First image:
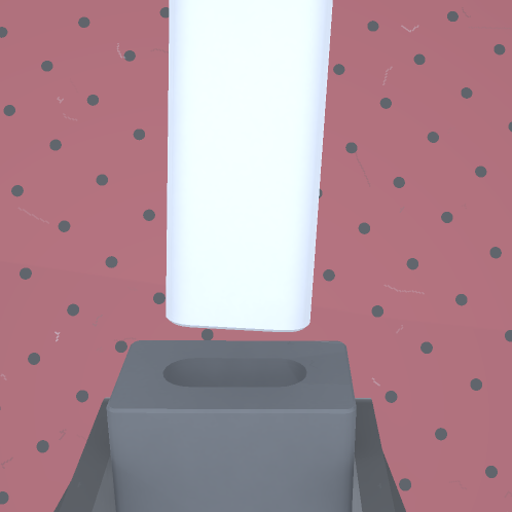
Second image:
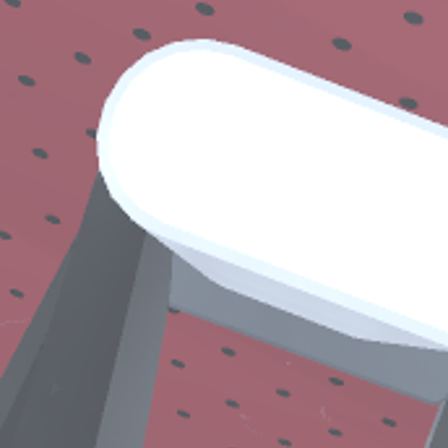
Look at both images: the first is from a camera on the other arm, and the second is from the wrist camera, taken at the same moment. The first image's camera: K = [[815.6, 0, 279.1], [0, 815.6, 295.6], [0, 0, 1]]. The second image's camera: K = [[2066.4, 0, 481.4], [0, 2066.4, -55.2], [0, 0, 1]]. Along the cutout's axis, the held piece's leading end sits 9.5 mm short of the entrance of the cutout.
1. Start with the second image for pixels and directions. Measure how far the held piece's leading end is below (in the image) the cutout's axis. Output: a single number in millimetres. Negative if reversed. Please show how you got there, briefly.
Tip at (304, 269), cutout at (315, 233)
Gap along the axis ≈ 9.5 mm
Pushed straight in, it lands at (311, 267)
Its miss has a component of 33.7 px down in the image
Scale that way ≈ 11.04 px/mm
Offset = 33.7 / 11.04 = 3.1 mm
=> 3.1
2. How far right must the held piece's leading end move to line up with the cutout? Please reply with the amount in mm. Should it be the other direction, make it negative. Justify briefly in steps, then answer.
Tip at (304, 269), cutout at (315, 233)
Gap along the axis ≈ 9.5 mm
Pushed straight in, it lands at (311, 267)
Its miss has a component of 3.8 px left
Scale that way ≈ 10.94 px/mm
Offset = 3.8 / 10.94 = 0.3 mm
=> 0.3
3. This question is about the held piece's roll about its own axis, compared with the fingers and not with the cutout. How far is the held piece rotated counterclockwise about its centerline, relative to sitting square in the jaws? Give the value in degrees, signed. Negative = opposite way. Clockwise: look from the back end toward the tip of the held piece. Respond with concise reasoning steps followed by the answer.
Across its tip, its midline runs from (205, 231) to (403, 307)
Square in the fingers, that would run from (197, 268) to (410, 271)
So it's rolled about 20° clockwise
=> -20
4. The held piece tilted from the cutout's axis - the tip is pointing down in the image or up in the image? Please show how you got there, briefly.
Tip at (304, 269)
50 mm back along its center line: (316, 248)
If it were straight, that would be at (256, 288)
The difference has a component of 40.6 px up in the image
At about 16.03 px/mm, that's 40.6 / 16.03 = 2.5 mm
Its back end leans asin(2.5 / 50) = 3° that way, so its tip points down in the image
=> down
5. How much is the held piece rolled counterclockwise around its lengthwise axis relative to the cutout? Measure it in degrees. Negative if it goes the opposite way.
-1
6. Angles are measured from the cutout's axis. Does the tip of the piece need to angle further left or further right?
Further right
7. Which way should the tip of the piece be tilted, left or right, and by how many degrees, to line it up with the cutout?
Right, 4 degrees
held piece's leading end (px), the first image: (237, 321)
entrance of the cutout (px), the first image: (235, 372)
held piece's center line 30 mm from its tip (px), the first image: (247, 96)
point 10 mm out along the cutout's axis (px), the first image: (233, 308)
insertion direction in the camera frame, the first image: [0.00, 0.92, 0.39]
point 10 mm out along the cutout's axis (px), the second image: (308, 234)
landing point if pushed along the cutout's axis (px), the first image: (239, 382)
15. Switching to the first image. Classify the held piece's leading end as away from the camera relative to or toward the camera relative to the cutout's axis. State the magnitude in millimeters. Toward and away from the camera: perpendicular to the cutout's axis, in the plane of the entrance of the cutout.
toward, 3.0 mm
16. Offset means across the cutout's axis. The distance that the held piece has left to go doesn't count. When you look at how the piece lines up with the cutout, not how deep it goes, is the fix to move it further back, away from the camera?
Yes
